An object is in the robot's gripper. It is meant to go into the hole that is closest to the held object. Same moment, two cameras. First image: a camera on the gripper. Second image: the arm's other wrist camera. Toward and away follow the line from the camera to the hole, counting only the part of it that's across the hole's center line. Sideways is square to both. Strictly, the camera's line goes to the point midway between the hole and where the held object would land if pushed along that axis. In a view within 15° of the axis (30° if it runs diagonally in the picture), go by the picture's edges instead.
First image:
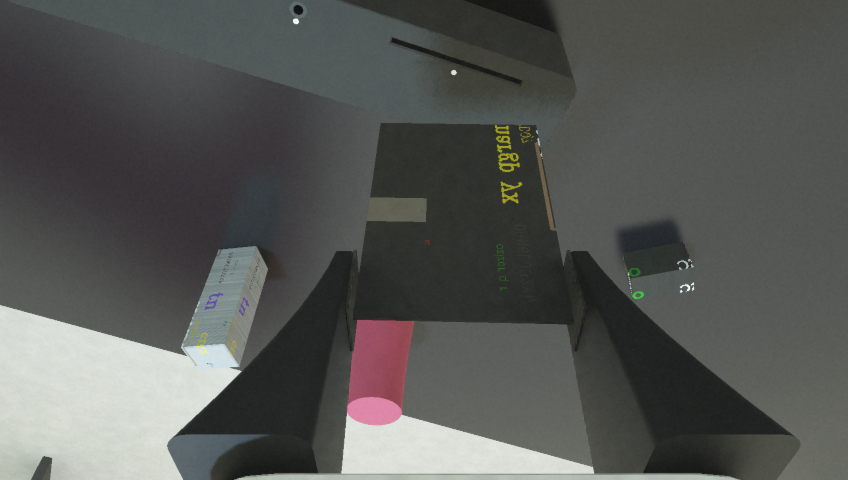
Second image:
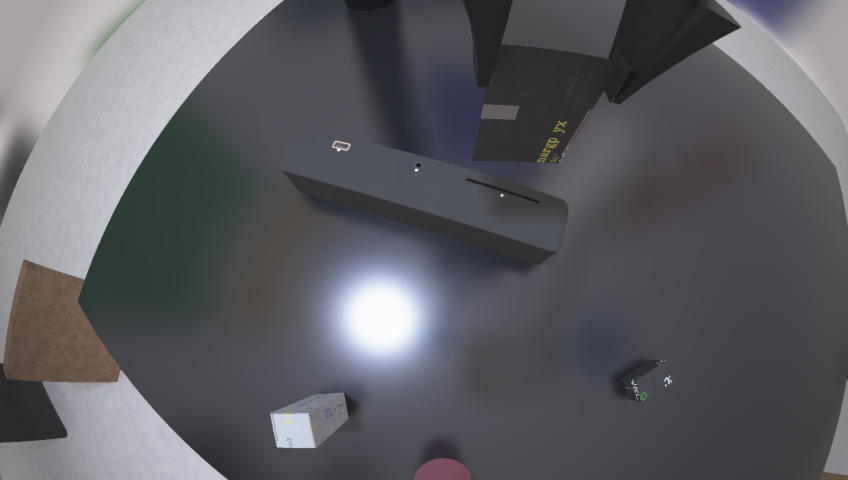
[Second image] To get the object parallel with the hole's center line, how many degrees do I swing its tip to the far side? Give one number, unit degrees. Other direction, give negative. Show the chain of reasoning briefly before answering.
If it were straight, the object would be seen about 34° from end-on
It's seen about 34° from end-on
Its tail end leans 34 - 34 = 0°
Answer: 0
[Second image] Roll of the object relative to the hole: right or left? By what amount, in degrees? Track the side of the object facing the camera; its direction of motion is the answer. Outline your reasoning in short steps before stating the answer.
Across its tip, its midline runs from (474, 160) to (555, 162)
Matched to the hole, that would run from (475, 148) to (556, 174)
So it's rolled about 19° right
Answer: Right, 19°
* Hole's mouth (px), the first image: (457, 62)
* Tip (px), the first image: (458, 124)
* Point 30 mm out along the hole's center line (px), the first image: (458, 102)
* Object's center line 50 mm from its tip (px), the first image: (460, 221)
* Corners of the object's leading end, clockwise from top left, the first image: (384, 122), (532, 124), (531, 126), (384, 124)
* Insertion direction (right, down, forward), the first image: [0.03, -0.70, 0.71]
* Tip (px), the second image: (516, 161)
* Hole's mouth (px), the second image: (503, 190)
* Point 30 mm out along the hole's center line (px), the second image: (512, 169)
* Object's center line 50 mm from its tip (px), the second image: (539, 107)
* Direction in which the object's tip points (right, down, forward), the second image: [0.03, 0.29, 0.96]
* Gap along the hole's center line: 42.4 mm
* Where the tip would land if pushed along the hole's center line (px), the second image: (502, 191)
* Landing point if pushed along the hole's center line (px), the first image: (456, 65)
